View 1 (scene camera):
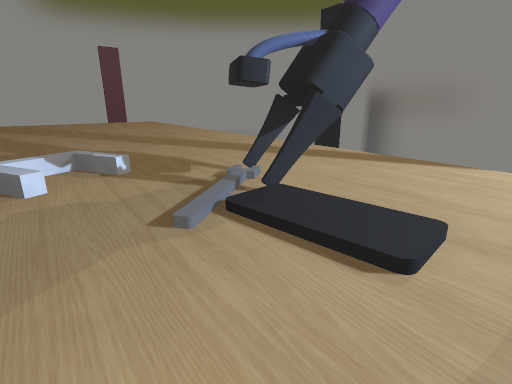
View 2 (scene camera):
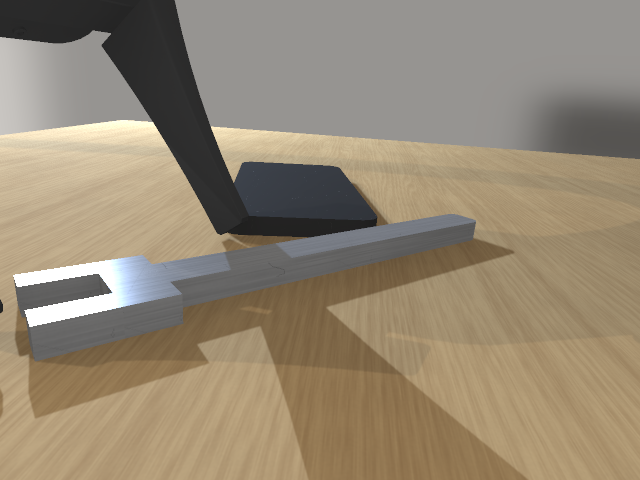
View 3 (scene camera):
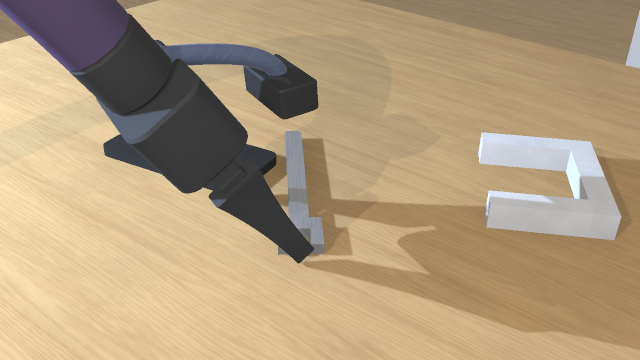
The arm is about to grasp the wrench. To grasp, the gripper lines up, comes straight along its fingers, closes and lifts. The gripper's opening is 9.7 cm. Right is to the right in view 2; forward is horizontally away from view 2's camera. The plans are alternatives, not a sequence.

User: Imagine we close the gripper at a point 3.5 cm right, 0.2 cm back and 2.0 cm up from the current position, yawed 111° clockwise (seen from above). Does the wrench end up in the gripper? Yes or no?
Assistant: No

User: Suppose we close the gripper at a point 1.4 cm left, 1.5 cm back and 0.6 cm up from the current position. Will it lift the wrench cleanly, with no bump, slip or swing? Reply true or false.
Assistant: false

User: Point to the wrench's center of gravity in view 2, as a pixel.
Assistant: [294, 259]
